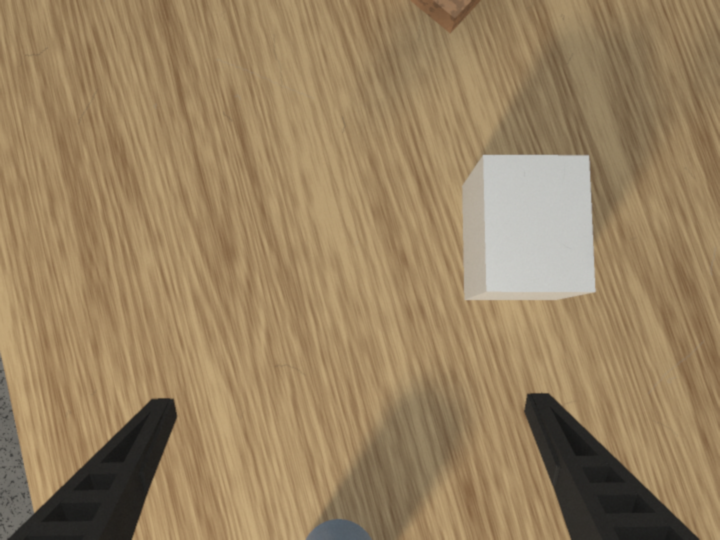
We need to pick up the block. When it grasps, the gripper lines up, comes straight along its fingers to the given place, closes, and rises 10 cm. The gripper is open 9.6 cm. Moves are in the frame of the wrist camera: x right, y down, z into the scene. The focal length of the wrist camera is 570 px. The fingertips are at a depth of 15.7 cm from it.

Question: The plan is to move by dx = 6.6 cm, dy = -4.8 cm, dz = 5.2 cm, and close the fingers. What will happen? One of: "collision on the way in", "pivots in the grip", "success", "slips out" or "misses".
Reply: success
